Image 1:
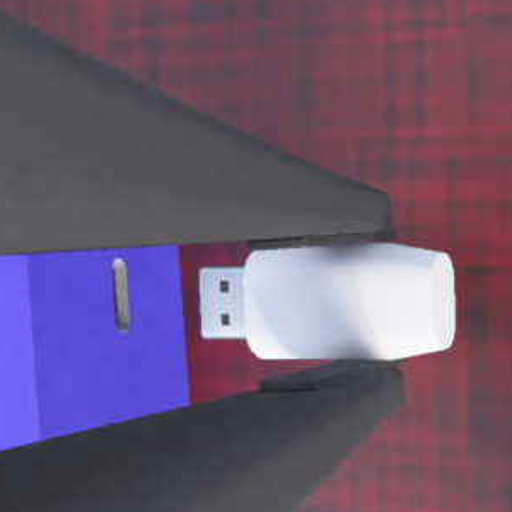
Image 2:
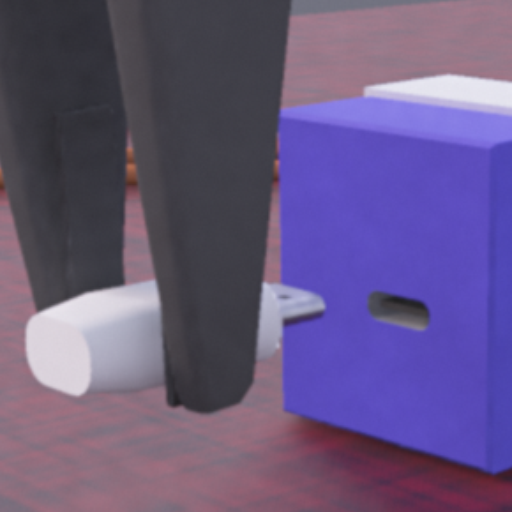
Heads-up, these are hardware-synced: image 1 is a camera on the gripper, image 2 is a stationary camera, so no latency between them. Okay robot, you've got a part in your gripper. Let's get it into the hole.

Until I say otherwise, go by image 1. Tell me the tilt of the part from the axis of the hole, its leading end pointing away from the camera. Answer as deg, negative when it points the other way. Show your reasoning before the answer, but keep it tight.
Leading end at (204, 302)
20 mm back along its center line: (370, 301)
If it were straight, that would be at (369, 293)
The difference has a component of 0.2 px away from the camera
At about 3.69 px/mm, that's 0.2 / 3.69 = 0.1 mm
Its rear end leans asin(0.1 / 20) = 0° that way
Answer: 0
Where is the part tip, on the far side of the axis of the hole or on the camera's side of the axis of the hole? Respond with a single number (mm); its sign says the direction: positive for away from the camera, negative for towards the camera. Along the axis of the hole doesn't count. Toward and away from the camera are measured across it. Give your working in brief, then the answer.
Image 1: leading end at (204, 302), hole at (120, 296)
Image 2: leading end at (298, 300), hole at (398, 310)
Let g be the gap along the axis, d the offset away from image 1's camera, and s the offset downward in image 1
s ≈ 1.3 mm
In image 1 it looks 9.2 mm out along the axis: 0.84 g + 0.54 d = 9.2
In image 2 it looks -3.3 mm across the axis (down is positive): 0.93 d - 0.38 s = -3.3
Solving: g = 12.9 mm, d = -3.0 mm
Answer: -3.0
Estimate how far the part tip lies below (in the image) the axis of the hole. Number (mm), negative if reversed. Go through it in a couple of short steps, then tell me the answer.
Leading end at (204, 302), hole at (120, 296)
Gap along the axis ≈ 12.8 mm
Pushed straight in, it lands at (107, 308)
Its miss has a component of 11.1 px down in the image
Scale that way ≈ 8.57 px/mm
Offset = 11.1 / 8.57 = 1.3 mm
Answer: 1.3
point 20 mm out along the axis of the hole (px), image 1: (273, 287)
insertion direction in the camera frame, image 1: [-0.89, 0.07, 0.46]
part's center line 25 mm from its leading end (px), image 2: (87, 348)
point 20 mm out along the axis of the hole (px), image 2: (252, 347)
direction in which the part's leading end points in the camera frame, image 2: [0.74, -0.20, 0.65]
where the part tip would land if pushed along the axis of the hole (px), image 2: (389, 278)
